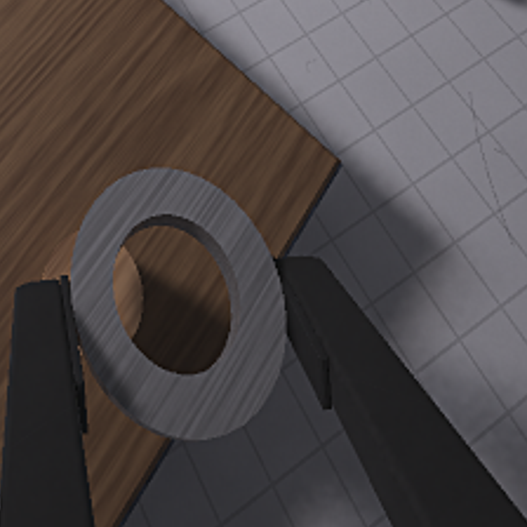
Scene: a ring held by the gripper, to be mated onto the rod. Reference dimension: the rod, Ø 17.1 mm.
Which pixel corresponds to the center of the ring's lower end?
(169, 298)
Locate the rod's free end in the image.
(92, 291)
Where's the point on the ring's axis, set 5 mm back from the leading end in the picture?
(173, 293)
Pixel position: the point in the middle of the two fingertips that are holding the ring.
(168, 286)
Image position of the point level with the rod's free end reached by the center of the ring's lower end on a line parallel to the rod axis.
(160, 299)
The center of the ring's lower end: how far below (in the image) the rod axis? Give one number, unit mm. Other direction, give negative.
1.1
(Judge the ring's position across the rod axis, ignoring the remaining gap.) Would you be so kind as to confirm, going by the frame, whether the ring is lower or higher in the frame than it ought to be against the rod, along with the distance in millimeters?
Lower, 1.1 mm
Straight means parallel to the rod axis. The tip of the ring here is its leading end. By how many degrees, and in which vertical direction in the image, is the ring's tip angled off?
6° down
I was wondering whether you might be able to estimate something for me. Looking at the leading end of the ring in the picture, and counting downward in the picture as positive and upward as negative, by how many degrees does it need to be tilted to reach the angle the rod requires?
-6°
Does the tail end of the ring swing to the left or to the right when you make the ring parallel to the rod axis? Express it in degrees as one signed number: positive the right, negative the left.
1
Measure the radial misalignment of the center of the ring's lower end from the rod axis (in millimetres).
11.5
